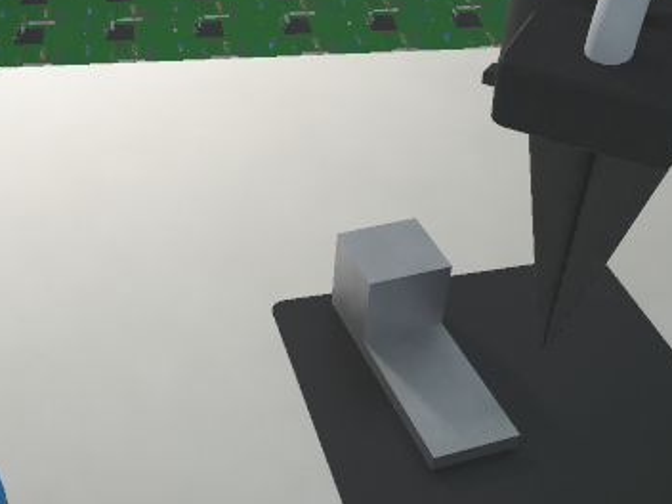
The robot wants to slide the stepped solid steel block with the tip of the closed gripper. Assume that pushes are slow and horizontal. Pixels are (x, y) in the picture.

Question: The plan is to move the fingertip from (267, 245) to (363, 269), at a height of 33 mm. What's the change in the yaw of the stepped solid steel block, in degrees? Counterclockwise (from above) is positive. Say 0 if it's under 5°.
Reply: -8

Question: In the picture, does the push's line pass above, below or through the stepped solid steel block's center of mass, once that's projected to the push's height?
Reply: Above it

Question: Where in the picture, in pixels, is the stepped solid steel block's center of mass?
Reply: (400, 311)
